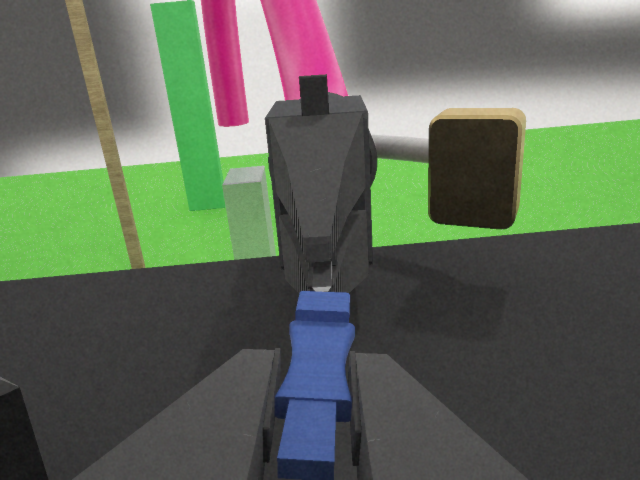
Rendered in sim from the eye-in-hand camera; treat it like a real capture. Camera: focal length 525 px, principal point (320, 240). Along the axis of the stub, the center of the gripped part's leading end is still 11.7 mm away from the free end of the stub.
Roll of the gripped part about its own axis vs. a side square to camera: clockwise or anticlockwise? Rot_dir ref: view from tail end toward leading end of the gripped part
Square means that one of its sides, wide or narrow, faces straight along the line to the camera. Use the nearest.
Anticlockwise
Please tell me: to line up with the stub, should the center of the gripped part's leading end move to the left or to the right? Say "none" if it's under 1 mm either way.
none
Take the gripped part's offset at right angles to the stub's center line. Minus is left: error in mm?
1 mm
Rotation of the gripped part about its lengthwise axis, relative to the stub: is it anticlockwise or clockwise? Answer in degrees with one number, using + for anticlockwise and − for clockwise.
-4
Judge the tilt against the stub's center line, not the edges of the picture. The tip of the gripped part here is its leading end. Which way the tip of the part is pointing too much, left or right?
It points too much to the right.
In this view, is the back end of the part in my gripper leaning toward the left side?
Yes
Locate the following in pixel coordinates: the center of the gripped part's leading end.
(324, 310)
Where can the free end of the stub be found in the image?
(322, 294)
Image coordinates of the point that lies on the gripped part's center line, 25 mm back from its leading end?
(317, 371)
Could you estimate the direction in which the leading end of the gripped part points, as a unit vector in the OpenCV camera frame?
[0.07, -0.39, 0.92]
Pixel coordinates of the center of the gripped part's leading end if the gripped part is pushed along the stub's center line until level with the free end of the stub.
(324, 289)
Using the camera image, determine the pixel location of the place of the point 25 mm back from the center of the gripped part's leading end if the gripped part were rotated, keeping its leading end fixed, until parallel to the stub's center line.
(323, 370)
